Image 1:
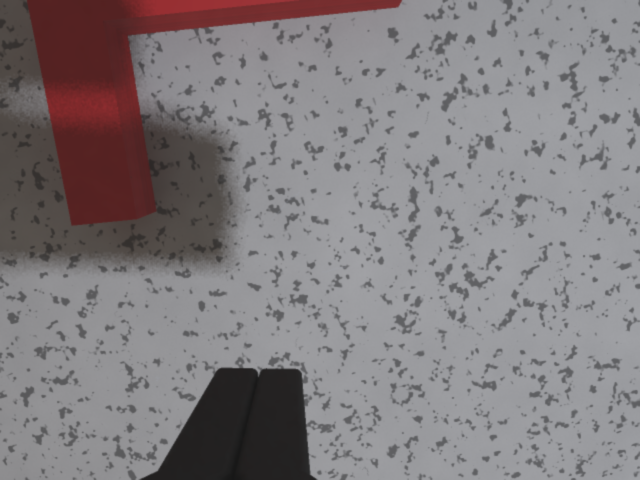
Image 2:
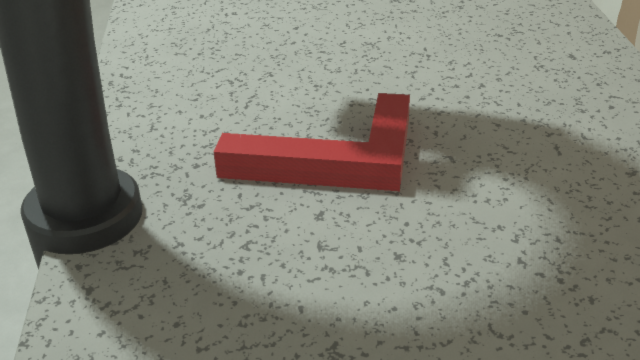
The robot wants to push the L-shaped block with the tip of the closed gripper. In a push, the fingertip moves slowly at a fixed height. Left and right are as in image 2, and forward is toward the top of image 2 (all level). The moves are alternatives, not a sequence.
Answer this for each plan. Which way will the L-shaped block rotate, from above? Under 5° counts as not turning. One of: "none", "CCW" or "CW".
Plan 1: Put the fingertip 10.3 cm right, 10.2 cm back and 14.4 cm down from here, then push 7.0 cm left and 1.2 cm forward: CCW
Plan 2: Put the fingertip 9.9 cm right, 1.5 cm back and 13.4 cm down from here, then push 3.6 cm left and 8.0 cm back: CW
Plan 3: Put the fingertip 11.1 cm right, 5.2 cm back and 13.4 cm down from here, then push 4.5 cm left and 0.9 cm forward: CCW
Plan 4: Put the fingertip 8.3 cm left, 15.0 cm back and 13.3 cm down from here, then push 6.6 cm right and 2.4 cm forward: CW
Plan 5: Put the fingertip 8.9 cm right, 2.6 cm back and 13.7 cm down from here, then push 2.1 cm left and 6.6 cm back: CW
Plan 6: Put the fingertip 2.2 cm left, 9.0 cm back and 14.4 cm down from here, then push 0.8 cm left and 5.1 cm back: CCW
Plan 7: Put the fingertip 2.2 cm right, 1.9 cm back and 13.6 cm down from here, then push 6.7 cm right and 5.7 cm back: CW
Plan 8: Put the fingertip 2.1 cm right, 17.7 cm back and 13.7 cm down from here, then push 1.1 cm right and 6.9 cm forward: CCW
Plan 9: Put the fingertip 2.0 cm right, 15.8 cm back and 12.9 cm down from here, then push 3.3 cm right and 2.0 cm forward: CCW
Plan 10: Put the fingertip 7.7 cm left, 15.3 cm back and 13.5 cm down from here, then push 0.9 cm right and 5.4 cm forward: CW
